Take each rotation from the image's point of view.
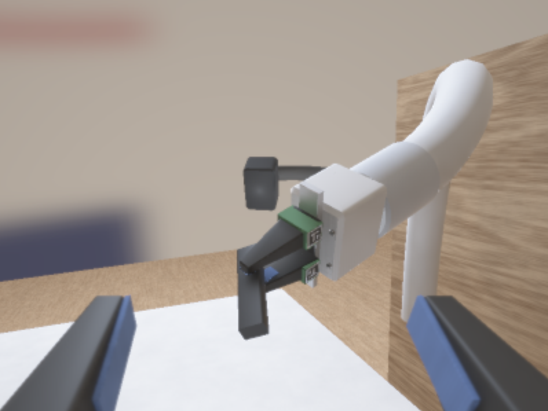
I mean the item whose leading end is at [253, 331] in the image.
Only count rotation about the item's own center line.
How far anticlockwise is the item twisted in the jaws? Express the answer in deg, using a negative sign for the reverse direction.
+18
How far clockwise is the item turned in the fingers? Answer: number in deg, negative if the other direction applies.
-18
